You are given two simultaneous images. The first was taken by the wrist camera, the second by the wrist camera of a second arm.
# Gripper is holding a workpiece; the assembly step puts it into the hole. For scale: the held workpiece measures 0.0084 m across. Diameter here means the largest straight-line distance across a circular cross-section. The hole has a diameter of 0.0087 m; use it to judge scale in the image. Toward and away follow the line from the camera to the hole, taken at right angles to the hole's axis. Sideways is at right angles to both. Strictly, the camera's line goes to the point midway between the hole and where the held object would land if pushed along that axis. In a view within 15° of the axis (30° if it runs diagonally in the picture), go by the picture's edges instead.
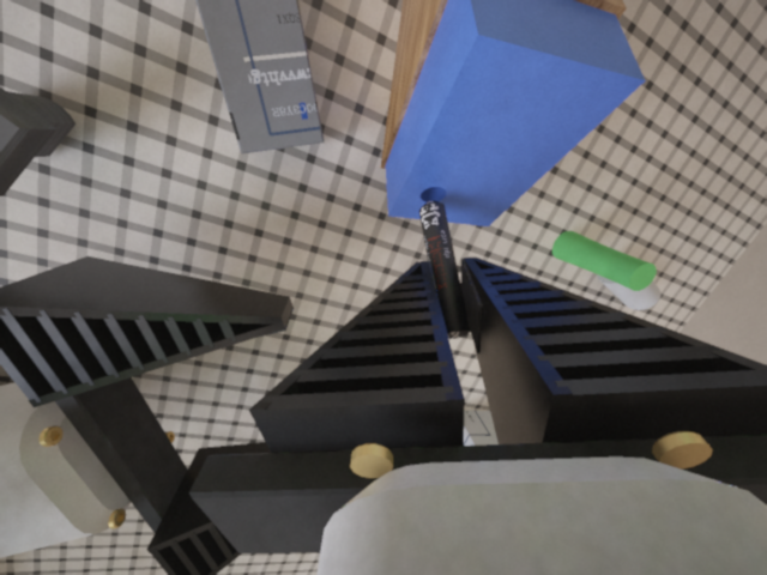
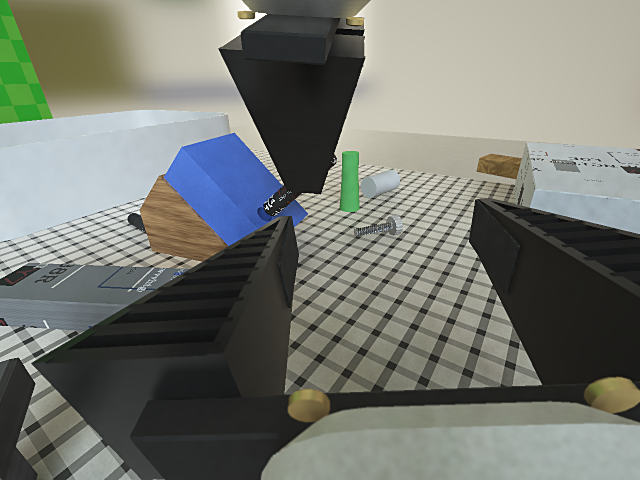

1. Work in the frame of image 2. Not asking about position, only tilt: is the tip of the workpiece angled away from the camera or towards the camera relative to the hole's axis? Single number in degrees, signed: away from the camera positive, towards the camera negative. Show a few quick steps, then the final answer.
Tip at (268, 210)
10 mm back along its center line: (281, 198)
If it were straight, that would be at (280, 198)
The difference has a component of 1.1 px away from the camera
At about 1.2 px/mm, that's 1.1 / 1.2 = 0.9 mm
Its rear end leans asin(0.9 / 10) = 5° that way, so its tip points towards the camera
=> -5

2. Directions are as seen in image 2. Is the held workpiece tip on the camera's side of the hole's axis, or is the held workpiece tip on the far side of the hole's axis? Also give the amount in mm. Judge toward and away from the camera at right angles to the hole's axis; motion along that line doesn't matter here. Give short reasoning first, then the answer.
Image 2: tip at (268, 210), hole at (264, 214)
Image 1: tip at (431, 205), hole at (433, 195)
Let g be the gap along the axis, d the offset away from image 2's camera, and s the offset to the right in image 2
s ≈ 0.1 mm
In image 2 it looks 2.6 mm out along the axis: 0.78 g + 0.63 d = 2.6
In image 1 it looks -1.1 mm across the axis (right is positive): 0.93 d - 0.36 s = -1.1
Solving: g = 4.3 mm, d = -1.1 mm
=> camera's side, 1.1 mm

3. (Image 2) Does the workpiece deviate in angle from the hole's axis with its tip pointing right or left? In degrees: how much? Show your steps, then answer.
Tip at (268, 210)
10 mm back along its center line: (281, 198)
If it were straight, that would be at (280, 198)
The difference has a component of 1.2 px right
At about 2.13 px/mm, that's 1.2 / 2.13 = 0.6 mm
Its rear end leans asin(0.6 / 10) = 3° that way, so its tip points left
=> left, 3°
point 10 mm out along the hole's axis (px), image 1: (436, 221)
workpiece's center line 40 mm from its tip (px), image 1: (454, 327)
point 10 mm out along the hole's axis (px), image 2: (275, 202)
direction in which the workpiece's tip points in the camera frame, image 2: [-0.71, 0.52, 0.47]
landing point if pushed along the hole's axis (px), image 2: (263, 215)
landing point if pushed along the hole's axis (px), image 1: (429, 195)

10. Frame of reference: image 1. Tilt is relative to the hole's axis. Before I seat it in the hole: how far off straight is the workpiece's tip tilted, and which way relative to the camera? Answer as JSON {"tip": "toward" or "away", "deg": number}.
{"tip": "toward", "deg": 5}

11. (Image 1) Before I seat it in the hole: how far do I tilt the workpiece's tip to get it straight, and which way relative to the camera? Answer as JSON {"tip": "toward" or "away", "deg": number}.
{"tip": "away", "deg": 5}
